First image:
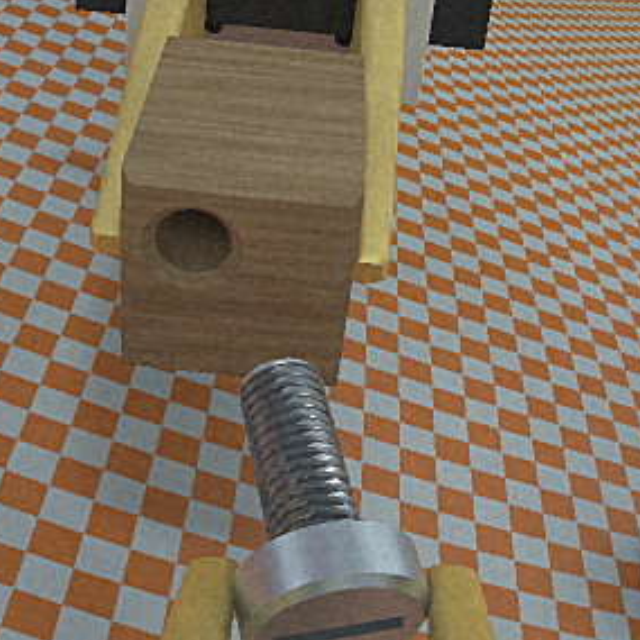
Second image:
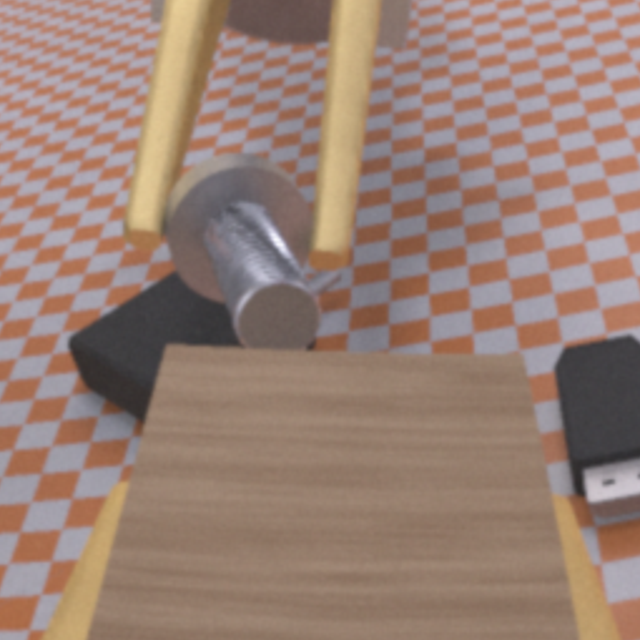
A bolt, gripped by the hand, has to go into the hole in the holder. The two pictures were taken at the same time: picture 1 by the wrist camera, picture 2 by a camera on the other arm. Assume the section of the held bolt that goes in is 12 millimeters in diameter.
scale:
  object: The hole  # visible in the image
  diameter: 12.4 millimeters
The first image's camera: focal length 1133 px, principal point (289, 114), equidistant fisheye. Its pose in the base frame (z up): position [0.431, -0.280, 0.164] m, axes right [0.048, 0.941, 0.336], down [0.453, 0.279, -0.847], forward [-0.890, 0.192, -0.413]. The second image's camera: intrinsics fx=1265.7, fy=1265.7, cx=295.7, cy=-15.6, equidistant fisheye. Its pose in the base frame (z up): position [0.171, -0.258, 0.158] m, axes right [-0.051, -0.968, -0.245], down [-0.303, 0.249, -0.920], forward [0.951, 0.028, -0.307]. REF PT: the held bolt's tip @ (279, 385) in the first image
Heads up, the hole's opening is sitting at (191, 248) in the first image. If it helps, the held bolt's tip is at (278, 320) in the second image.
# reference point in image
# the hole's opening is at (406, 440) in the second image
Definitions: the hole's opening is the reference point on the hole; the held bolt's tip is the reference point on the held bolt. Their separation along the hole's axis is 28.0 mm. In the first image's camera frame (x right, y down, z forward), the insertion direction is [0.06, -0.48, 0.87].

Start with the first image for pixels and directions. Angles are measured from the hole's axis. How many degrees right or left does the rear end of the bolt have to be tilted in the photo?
14.5° left.
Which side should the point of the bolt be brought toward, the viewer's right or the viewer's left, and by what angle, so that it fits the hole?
The viewer's right, 14.5°
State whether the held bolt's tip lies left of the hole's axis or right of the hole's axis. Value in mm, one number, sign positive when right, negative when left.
16.0
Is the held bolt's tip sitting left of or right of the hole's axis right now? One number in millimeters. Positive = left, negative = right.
-16.0
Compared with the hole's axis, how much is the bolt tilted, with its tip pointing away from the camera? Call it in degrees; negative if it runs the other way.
-4.5
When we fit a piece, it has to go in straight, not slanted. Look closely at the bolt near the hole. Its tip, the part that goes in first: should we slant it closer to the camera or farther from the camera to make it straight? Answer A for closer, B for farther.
B
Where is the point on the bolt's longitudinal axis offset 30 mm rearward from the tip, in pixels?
(323, 565)
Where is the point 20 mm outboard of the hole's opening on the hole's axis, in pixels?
(173, 329)
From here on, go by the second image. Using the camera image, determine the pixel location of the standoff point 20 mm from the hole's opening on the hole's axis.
(402, 347)
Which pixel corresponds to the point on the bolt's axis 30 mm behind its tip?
(242, 239)
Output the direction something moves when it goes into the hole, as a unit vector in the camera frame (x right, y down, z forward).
[-0.05, 0.26, -0.96]
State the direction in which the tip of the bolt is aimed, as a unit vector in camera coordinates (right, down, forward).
[0.20, 0.17, -0.97]
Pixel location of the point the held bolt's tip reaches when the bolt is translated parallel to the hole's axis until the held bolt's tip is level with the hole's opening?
(263, 444)
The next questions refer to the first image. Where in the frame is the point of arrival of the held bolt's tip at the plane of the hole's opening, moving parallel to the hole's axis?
(291, 265)
